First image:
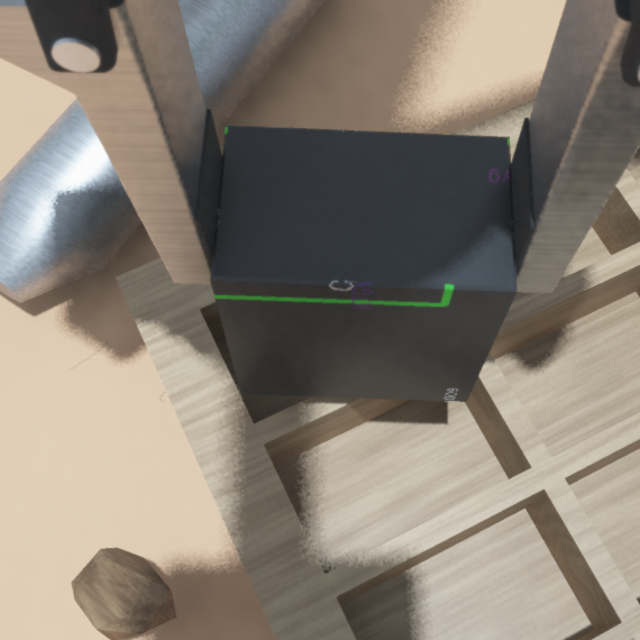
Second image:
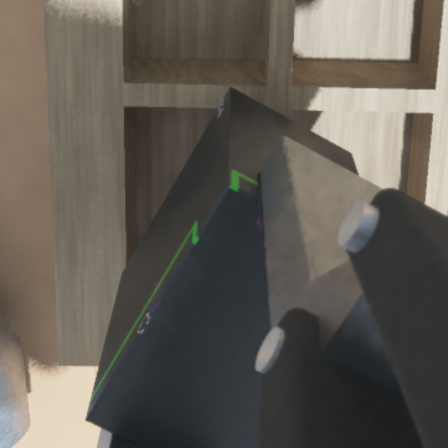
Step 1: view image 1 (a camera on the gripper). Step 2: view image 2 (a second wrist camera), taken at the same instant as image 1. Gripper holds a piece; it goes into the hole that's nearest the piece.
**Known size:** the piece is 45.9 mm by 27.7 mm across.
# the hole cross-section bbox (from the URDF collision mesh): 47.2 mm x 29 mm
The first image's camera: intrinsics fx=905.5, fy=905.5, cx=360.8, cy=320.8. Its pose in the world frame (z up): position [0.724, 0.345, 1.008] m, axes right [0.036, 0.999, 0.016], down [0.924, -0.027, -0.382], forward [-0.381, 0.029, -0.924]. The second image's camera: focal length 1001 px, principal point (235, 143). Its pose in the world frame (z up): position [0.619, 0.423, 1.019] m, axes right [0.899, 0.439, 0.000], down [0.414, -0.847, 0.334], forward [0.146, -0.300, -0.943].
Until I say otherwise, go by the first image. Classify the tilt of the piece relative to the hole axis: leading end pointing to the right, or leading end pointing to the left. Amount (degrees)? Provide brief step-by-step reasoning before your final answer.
Leading end at (355, 335)
50 mm back along its center line: (365, 217)
If it were straight, that would be at (359, 220)
The difference has a component of 6.0 px to the right
At about 6.29 px/mm, that's 6.0 / 6.29 = 1.0 mm
Its rear end leans asin(1.0 / 50) = 1° that way, so its leading end points to the left
=> left, 1 degree
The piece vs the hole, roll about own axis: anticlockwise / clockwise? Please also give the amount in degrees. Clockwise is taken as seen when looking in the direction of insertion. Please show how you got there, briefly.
Across its leading end, its midline runs from (248, 332) to (462, 339)
Matched to the hole, that would run from (257, 380) to (449, 293)
So it's rolled about 28° clockwise
=> clockwise, 28 degrees
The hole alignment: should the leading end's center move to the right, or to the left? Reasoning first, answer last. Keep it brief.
Leading end at (355, 335), hole at (325, 319)
Gap along the axis ≈ 5.9 mm
Pushed straight in, it lands at (355, 345)
Its miss has a component of 29.8 px to the right
Scale that way ≈ 4.61 px/mm
Offset = 29.8 / 4.61 = 6.5 mm
=> left
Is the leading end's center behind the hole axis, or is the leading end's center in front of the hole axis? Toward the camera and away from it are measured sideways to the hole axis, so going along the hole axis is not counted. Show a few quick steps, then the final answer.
The first image: leading end at (355, 335), hole at (325, 319)
The second image: leading end at (234, 213), hole at (194, 214)
Let g be the gap along the axis, d the offset away from the first image's camera, and s the offset to the right in the first image
s ≈ 6.5 mm
In the first image it looks -3.7 mm out along the axis: 0.38 g + 0.92 d - 0.04 s = -3.7
In the second image it looks -1.1 mm out along the axis: 0.4 g - 0.33 d - 0.86 s = -1.1
Solving: g = 6.1 mm, d = -6.2 mm
=> in front
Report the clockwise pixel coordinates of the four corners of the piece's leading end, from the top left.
(253, 274), (461, 282), (463, 400), (243, 392)
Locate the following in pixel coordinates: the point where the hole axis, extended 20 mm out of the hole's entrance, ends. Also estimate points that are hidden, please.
(323, 281)
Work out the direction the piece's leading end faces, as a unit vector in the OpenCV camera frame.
[-0.04, 0.39, 0.92]
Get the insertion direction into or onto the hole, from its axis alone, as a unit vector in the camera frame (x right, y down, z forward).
[-0.02, 0.38, 0.92]
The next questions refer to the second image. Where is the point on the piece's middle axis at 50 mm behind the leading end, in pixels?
(233, 334)
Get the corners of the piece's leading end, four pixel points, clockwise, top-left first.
(231, 89), (347, 153), (237, 327), (125, 271)
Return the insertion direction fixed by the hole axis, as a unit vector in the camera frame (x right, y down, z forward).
[0.00, -0.33, 0.94]
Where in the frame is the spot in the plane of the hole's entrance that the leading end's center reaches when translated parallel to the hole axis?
(234, 201)
